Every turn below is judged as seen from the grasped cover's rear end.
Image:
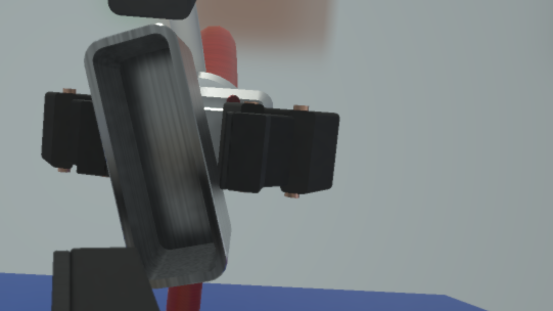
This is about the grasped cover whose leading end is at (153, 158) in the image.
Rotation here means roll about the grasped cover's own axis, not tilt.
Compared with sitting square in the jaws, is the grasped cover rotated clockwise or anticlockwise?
Clockwise

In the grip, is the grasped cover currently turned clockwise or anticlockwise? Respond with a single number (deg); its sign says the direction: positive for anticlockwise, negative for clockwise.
-18
